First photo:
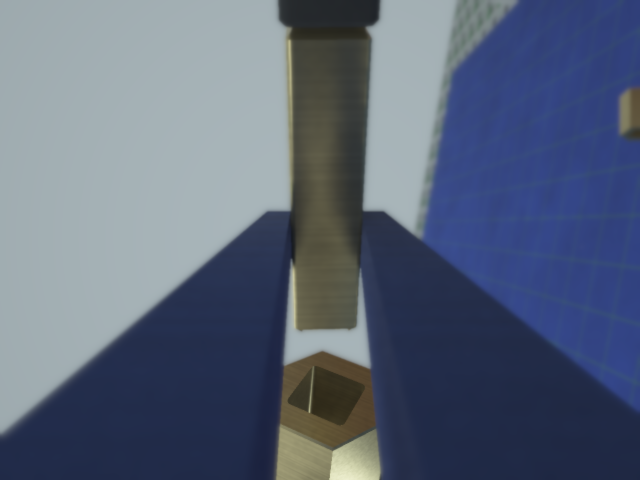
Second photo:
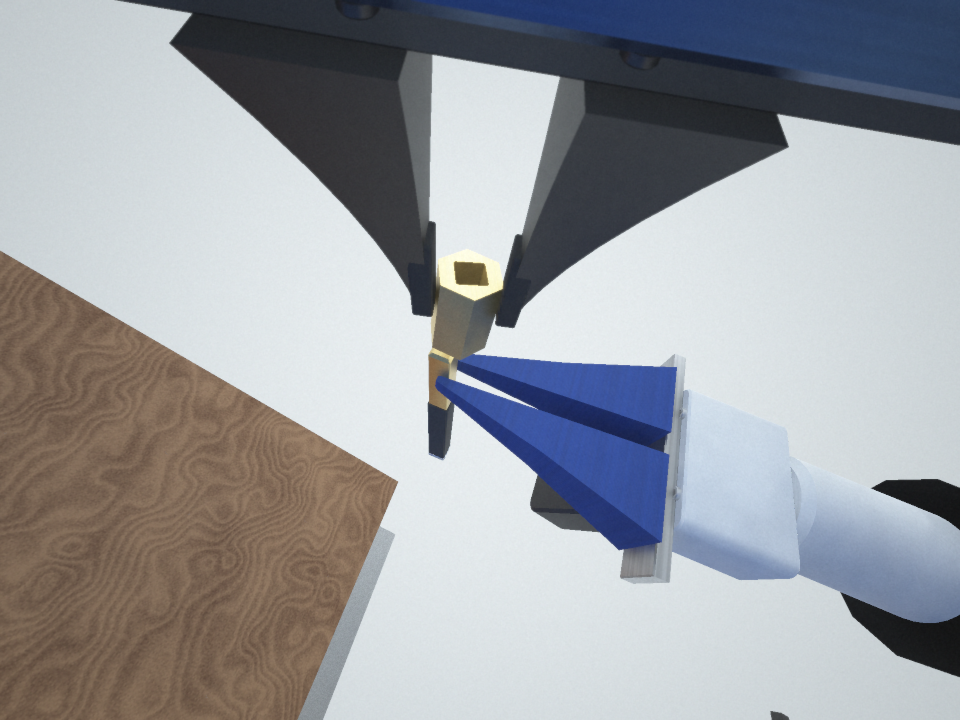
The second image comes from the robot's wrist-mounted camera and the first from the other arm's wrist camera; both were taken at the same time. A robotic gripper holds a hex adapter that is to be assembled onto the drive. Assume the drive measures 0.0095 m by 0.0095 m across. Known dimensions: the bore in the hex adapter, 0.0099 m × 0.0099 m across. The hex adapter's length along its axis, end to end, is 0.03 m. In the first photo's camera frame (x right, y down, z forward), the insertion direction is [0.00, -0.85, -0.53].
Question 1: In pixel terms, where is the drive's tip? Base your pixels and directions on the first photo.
(324, 315)
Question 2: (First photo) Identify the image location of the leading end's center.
(327, 393)
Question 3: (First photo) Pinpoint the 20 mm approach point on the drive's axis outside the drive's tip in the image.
(323, 401)
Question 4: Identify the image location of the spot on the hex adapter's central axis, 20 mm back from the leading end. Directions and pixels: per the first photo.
(318, 475)
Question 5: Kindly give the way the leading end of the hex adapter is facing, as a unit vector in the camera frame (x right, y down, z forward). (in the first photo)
[0.07, -0.87, -0.48]
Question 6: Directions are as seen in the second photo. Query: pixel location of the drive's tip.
(444, 349)
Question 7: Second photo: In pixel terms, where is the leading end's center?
(457, 336)
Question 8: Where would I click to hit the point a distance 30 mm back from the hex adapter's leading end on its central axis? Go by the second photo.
(470, 274)
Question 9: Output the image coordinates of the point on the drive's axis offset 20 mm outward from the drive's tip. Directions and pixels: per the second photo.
(445, 316)
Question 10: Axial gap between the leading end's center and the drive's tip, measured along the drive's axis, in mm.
12.2 mm
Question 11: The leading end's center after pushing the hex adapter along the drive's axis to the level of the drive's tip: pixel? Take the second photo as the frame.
(455, 354)
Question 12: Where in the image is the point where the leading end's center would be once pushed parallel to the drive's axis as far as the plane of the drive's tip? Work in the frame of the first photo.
(328, 337)
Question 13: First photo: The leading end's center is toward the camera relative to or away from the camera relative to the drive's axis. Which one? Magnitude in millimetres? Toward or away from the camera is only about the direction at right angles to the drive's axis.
Toward, 5.1 mm
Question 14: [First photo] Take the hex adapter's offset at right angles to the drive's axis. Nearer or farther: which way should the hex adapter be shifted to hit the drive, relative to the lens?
Farther
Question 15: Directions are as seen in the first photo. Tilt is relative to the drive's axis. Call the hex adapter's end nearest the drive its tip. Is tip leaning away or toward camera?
away
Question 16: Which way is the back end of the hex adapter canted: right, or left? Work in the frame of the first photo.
It's canted left.
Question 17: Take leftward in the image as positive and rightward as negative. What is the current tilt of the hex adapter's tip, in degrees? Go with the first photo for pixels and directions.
-4°
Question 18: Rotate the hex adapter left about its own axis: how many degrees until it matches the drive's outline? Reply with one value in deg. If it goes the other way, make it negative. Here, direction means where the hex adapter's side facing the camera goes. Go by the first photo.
-28
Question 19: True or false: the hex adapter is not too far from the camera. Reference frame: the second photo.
True
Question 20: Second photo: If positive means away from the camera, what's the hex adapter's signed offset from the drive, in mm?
-2.2 mm
